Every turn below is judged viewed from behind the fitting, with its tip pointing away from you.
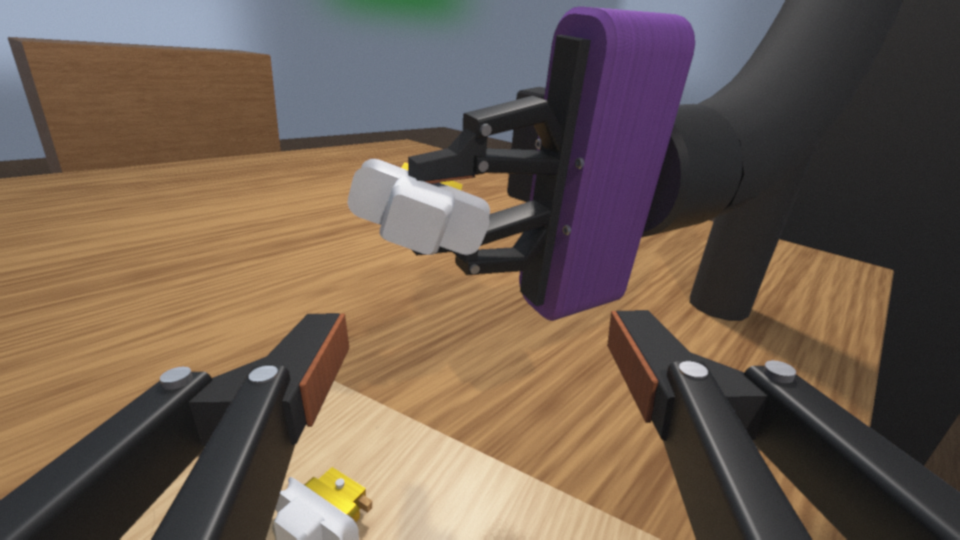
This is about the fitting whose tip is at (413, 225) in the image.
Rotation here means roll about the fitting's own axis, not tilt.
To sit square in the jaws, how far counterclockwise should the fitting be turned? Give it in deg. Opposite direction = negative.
-16.6
